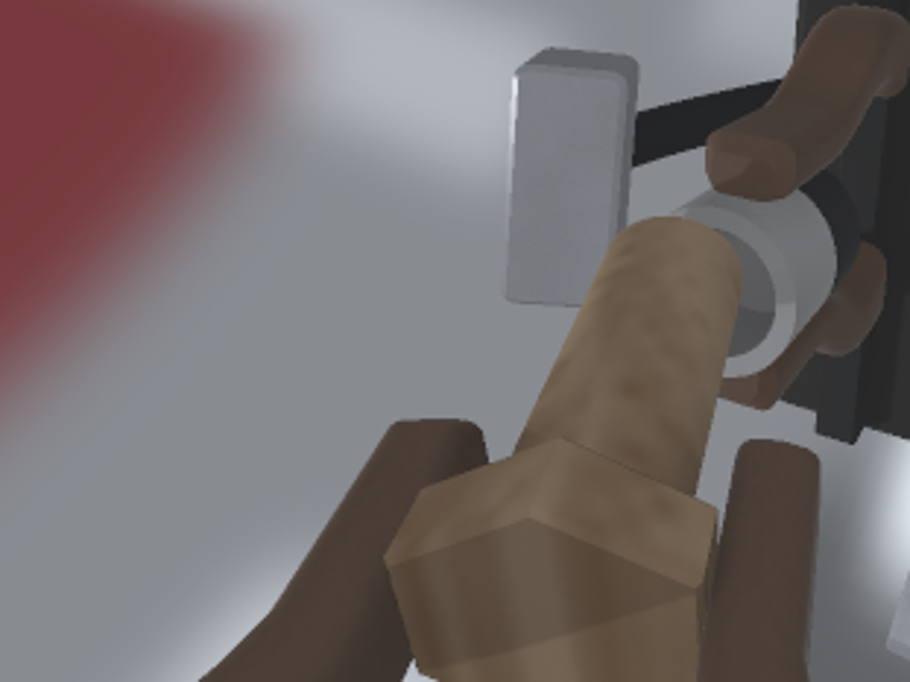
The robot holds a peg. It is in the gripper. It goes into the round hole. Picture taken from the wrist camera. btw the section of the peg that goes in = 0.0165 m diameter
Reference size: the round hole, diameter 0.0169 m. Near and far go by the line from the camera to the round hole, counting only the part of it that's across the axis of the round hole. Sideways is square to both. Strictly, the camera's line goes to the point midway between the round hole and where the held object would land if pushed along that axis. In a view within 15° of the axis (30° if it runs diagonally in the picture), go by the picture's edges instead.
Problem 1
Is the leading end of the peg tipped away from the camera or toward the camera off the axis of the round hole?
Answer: away
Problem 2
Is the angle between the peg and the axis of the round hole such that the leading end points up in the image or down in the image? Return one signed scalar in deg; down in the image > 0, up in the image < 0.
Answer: -23
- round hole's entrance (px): (713, 292)
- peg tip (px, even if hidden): (678, 262)
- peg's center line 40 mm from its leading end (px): (564, 593)
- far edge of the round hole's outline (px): (670, 326)
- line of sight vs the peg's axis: 41°
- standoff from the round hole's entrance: 2.6 mm
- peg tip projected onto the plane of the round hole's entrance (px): (689, 254)
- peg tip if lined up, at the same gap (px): (703, 301)
